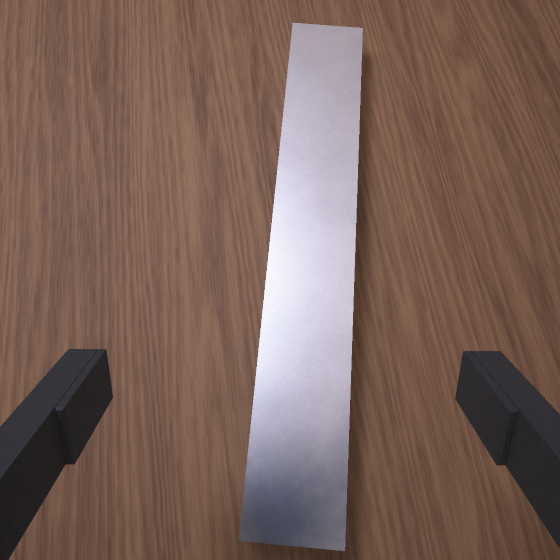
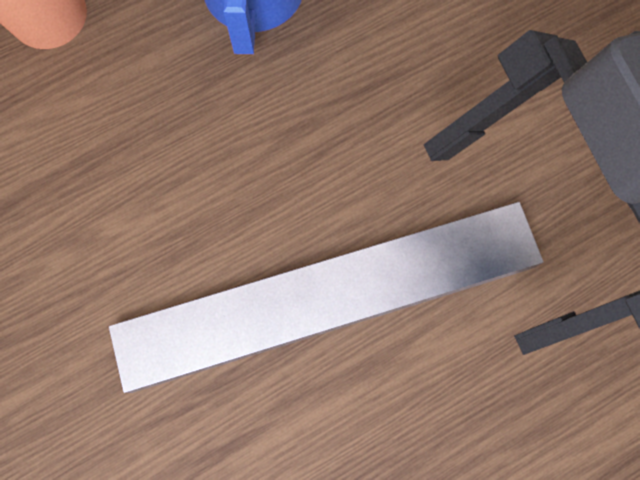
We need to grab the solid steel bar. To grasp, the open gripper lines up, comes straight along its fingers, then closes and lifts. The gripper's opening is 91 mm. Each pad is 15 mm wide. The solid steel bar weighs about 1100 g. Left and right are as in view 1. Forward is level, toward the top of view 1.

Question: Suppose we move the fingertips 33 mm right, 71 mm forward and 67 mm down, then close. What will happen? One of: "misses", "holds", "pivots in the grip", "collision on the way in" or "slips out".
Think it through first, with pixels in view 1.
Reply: Open fingertips: (253, 237) and (453, 238)
Their height above the table: 12 mm
Way in: clear.
The fingers overlap it by 11 mm from their tips.
Width at the pads: 37 mm
Once gripped, the pads press on it head-on.
Weight: about 1100 g
Center of mass: (312, 239)
The pads can hold that.
Answer: holds

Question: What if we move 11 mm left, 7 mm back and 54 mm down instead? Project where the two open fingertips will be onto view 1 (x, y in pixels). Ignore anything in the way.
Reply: (129, 413) and (376, 414)

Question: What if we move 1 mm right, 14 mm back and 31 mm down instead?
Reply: (141, 433) and (430, 433)

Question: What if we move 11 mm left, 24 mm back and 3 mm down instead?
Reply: (59, 472) and (423, 473)

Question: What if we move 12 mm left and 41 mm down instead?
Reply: (117, 390) and (380, 391)
